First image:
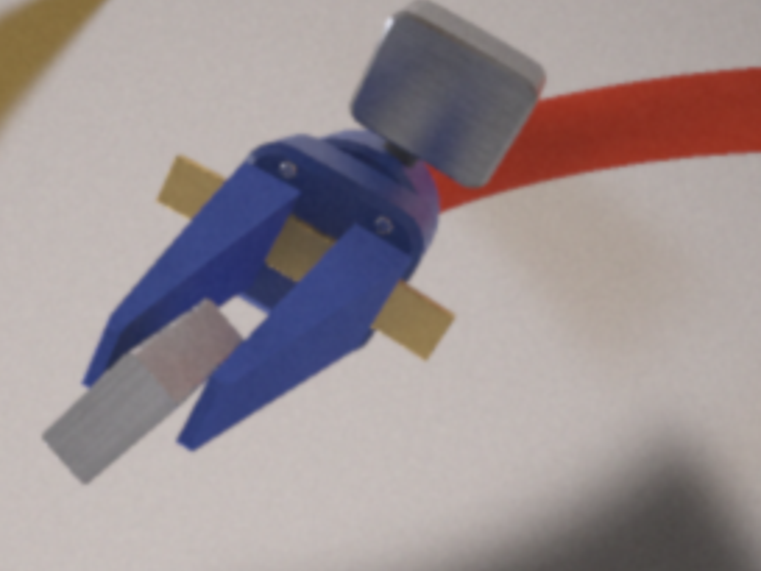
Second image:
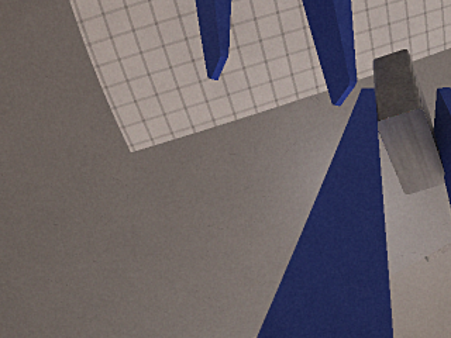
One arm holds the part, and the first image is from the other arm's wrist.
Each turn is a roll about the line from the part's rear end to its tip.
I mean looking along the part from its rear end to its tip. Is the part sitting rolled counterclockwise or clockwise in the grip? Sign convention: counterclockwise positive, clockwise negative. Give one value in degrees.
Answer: 19.9
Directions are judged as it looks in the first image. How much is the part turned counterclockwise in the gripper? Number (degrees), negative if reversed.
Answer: -19.9
